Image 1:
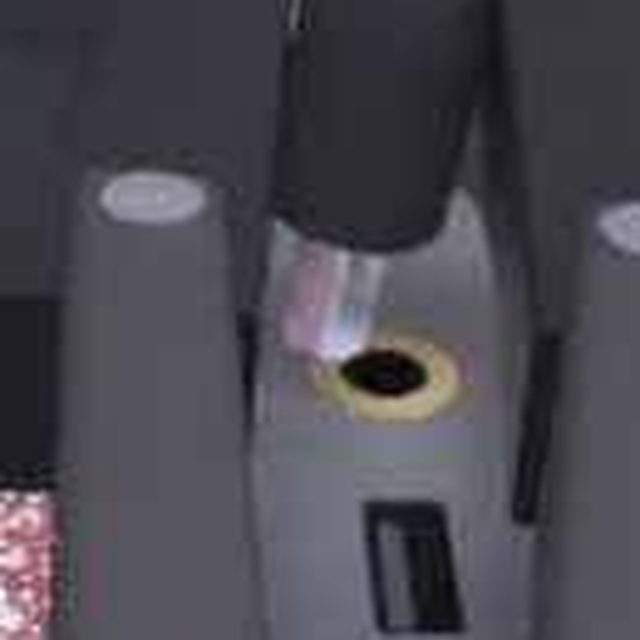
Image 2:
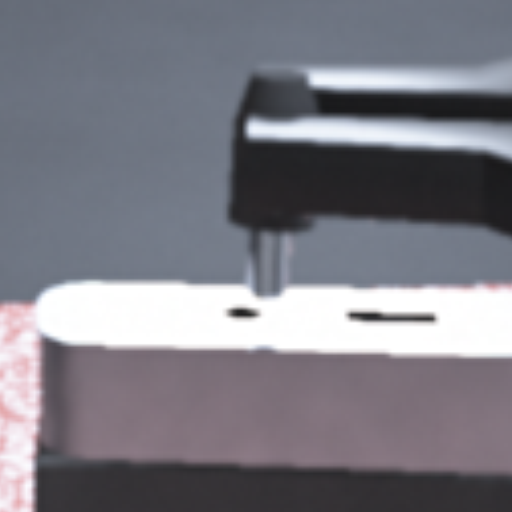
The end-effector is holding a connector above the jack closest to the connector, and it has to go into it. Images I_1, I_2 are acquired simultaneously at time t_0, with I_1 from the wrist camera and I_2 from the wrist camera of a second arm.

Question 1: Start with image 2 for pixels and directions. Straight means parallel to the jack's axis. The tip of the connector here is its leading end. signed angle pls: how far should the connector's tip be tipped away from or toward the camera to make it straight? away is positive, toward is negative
+6°
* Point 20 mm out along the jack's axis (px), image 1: (415, 108)
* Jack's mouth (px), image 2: (242, 313)
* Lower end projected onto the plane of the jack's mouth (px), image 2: (265, 327)

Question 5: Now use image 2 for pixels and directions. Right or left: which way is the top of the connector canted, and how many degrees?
Right, 3 degrees
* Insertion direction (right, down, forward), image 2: [0.05, 0.96, 0.28]

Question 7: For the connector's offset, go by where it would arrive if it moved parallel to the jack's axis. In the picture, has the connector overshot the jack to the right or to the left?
It has overshot to the right.
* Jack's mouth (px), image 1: (384, 373)
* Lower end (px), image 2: (266, 298)
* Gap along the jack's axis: 4 mm
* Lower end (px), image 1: (322, 343)
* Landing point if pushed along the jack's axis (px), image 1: (316, 396)
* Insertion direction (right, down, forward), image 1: [-0.09, 0.89, 0.45]

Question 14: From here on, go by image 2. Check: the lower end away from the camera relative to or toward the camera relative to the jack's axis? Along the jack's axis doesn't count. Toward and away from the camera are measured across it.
Toward

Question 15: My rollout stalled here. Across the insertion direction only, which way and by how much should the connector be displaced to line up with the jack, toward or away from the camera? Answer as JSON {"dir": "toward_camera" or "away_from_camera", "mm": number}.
{"dir": "away_from_camera", "mm": 5}
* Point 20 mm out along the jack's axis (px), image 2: (244, 178)
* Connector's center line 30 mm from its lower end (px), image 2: (279, 85)

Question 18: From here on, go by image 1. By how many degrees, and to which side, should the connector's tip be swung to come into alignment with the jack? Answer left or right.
6 degrees, right

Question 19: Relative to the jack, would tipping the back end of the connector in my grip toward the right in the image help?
No
